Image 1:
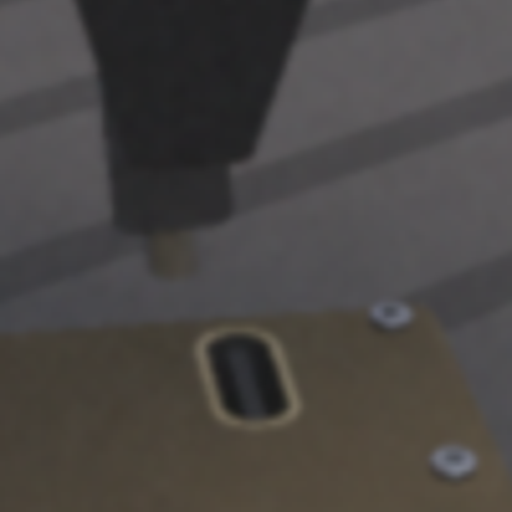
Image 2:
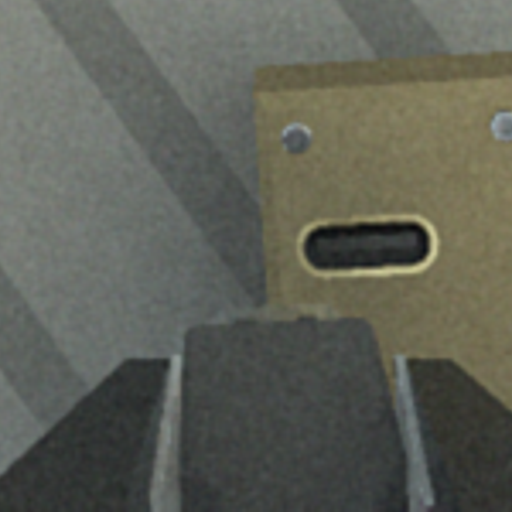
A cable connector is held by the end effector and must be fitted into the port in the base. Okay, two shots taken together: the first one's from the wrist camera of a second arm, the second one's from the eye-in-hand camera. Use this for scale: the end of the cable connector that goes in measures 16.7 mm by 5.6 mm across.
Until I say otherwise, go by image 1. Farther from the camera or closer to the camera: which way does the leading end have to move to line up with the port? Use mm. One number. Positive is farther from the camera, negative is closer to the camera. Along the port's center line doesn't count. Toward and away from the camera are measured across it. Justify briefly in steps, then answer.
Image 1: leading end at (172, 236), port at (246, 376)
Image 2: leading end at (275, 325), port at (367, 245)
Let g be the gap along the axis, d the offset away from image 1's camera, and s the offset to the right in image 1
s ≈ -6.9 mm
In image 1 it looks 12.9 mm out along the axis: 0.88 g + 0.47 d + 0.01 s = 12.9
In image 2 it looks -13.2 mm across the axis (right is positive): -0.97 d + 0.24 s = -13.2
Solving: g = 8.4 mm, d = 11.9 mm
=> -11.9
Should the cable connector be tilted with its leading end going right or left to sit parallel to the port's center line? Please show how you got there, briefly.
Leading end at (172, 236)
10 mm back along its center line: (163, 142)
If it were straight, that would be at (172, 138)
The difference has a component of 8.9 px left
At about 10.85 px/mm, that's 8.9 / 10.85 = 0.8 mm
Its back end leans asin(0.8 / 10) = 5° that way, so its leading end points right
=> left
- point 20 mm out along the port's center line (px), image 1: (248, 174)
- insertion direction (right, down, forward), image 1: [-0.03, 0.95, 0.30]
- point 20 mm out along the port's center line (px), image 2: (382, 330)
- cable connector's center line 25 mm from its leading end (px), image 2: (292, 483)
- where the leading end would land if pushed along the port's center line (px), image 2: (274, 290)
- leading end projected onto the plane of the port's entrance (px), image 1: (172, 317)
